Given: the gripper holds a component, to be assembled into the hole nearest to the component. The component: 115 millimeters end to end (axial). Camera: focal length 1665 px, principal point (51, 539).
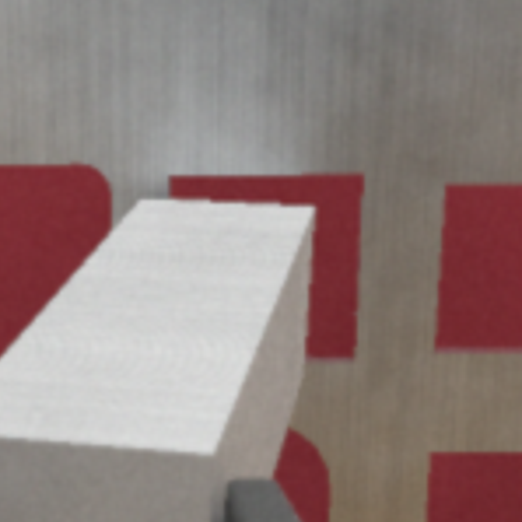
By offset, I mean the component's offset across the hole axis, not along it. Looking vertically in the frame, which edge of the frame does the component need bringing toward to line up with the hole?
The top edge

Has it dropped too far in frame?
Yes

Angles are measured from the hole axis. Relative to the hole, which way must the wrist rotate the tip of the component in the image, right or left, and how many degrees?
Left, 7 degrees

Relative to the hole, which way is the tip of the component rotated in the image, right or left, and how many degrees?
Right, 7 degrees

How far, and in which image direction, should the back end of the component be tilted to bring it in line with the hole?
7° to the right

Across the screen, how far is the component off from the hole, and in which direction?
6.5 mm to the left
